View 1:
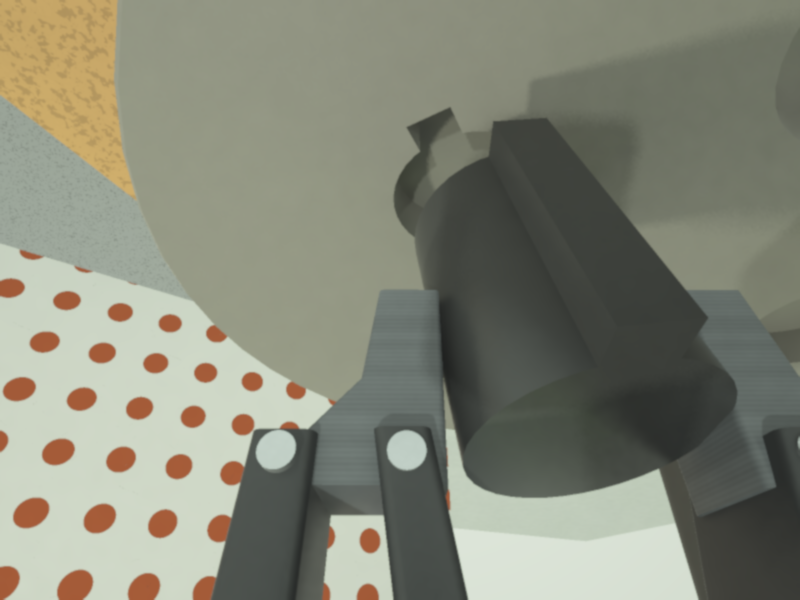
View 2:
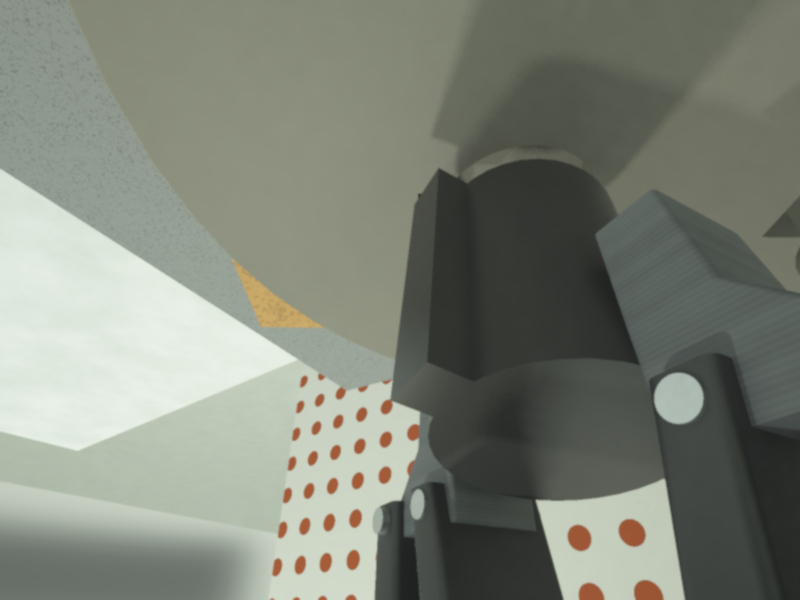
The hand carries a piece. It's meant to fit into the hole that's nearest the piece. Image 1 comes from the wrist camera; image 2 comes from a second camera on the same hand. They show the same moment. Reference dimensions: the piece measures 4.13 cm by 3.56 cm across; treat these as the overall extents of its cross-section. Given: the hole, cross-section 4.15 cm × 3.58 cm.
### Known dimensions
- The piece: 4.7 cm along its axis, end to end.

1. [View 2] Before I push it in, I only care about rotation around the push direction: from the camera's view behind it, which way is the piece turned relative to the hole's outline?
Clockwise

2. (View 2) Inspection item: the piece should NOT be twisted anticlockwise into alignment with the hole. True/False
False

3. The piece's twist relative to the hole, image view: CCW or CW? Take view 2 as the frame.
CW

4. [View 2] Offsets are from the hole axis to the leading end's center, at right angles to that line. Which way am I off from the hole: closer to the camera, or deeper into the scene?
Closer to the camera.

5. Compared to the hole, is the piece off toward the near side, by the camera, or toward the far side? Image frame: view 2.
Toward the near side, 6.2 mm.

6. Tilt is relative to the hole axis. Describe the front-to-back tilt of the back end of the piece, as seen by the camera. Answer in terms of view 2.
Leaning toward the camera
